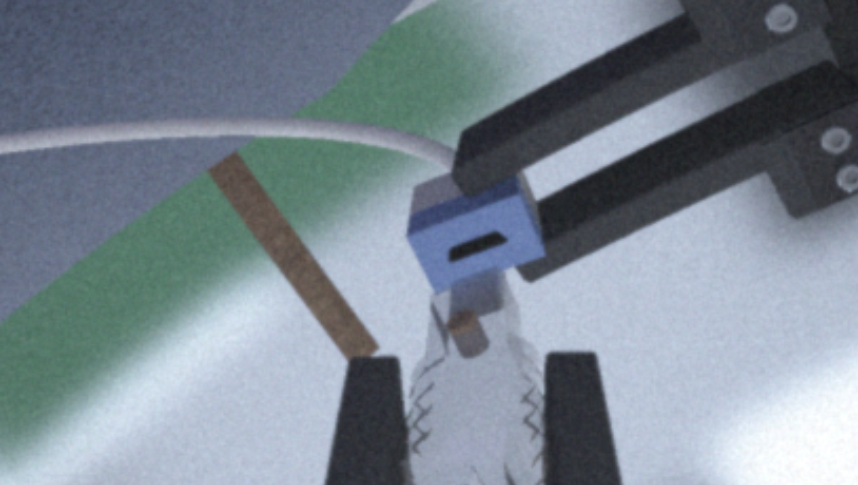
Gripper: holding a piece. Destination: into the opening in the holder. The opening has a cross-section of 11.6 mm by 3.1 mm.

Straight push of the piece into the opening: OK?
Yes. It's lined up and straight, so push it straight in.
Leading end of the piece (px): (476, 277)
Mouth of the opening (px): (475, 246)
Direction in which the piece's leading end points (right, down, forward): [-0.02, -0.65, 0.76]
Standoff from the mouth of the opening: 11.0 mm
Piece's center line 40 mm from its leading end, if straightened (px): (476, 425)
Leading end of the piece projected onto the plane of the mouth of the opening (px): (476, 248)
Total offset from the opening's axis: 0.4 mm
